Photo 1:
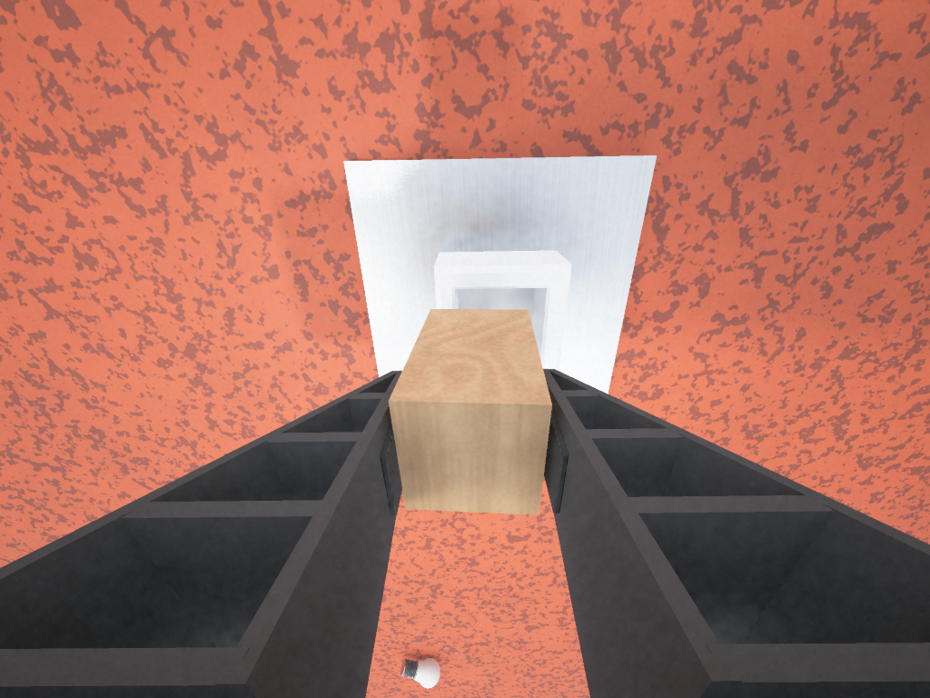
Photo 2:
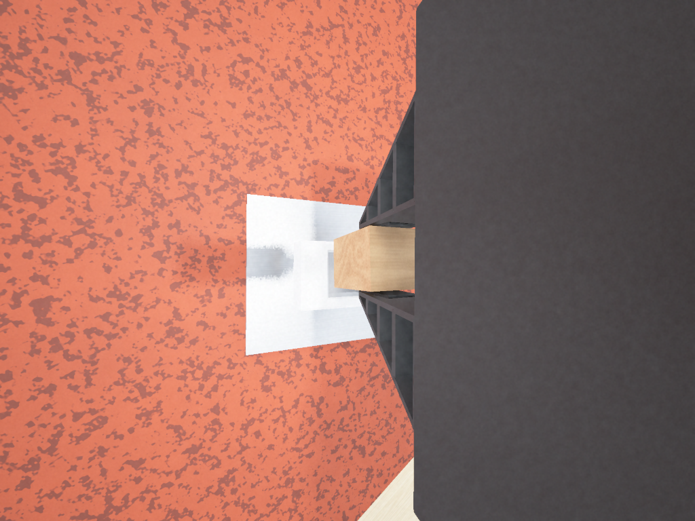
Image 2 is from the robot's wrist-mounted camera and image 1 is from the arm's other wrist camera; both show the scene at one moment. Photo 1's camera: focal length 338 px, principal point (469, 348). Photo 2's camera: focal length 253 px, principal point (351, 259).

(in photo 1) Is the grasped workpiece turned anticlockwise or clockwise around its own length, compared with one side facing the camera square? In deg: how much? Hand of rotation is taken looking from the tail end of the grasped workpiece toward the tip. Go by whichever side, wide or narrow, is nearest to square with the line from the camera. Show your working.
Across its tip, its midline runs from (434, 351) to (525, 352)
Square to the camera, that would run from (433, 348) to (524, 355)
So it's rolled about 4° anticlockwise
=> 4° anticlockwise
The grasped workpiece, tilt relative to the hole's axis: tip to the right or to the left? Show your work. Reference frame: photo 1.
Tip at (479, 352)
30 mm back along its center line: (474, 408)
If it were straight, that would be at (482, 407)
The difference has a component of 7.3 px to the left
At about 3.96 px/mm, that's 7.3 / 3.96 = 1.8 mm
Its tail end leans asin(1.8 / 30) = 3° that way, so its tip points to the right
=> right
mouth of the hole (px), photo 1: (499, 331)
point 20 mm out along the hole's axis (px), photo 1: (505, 358)
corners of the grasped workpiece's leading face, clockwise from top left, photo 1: (430, 308), (528, 309), (522, 391), (436, 389)
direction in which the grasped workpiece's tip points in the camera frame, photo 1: [0.06, -0.46, 0.89]
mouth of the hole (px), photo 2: (349, 274)
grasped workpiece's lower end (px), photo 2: (355, 263)
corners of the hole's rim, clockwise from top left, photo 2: (328, 251), (369, 252), (369, 295), (328, 297)
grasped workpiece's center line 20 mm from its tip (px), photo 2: (370, 261)
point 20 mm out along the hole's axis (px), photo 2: (362, 275)
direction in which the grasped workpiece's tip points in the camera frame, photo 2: [-0.41, 0.06, 0.91]
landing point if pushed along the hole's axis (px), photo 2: (347, 263)
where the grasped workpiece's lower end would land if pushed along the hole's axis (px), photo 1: (478, 336)
